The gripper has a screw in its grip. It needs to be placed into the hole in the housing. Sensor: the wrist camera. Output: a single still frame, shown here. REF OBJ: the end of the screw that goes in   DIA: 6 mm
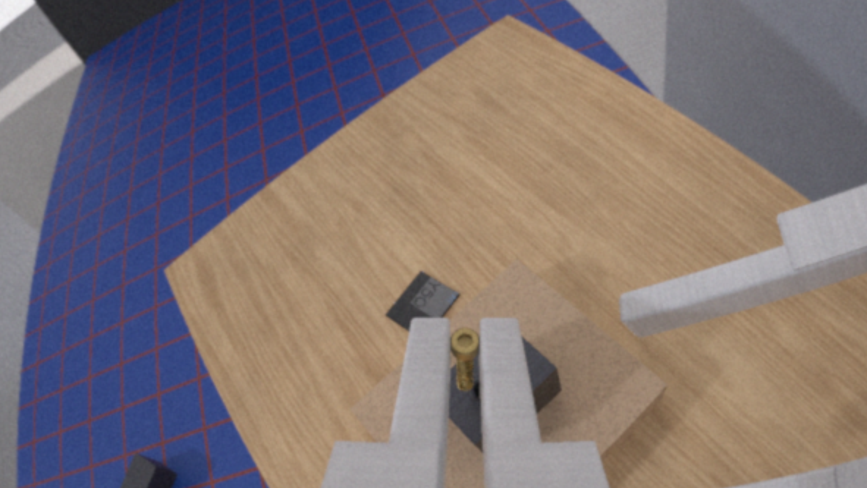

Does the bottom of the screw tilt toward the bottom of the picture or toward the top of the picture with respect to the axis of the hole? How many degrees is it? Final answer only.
0°
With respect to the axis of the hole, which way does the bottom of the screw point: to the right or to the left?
left
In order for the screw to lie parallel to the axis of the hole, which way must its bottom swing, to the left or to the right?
right
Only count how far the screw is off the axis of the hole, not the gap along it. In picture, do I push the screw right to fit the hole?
Yes
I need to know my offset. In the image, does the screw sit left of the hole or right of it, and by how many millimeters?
Left of it, 4.7 mm
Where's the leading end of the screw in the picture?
(465, 384)
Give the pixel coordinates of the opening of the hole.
(482, 388)
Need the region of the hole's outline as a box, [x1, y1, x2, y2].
[473, 380, 491, 397]
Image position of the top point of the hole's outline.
(482, 380)
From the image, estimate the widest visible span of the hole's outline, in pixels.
19 px
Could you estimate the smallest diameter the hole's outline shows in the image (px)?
17 px
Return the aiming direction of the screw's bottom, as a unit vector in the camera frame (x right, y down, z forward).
[0.00, 0.55, 0.84]
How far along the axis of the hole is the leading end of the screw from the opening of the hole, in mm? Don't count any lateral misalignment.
9.8 mm
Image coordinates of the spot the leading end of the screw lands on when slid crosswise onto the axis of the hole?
(477, 381)
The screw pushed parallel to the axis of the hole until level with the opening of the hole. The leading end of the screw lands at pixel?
(470, 391)
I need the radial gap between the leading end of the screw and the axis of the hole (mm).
4.8 mm
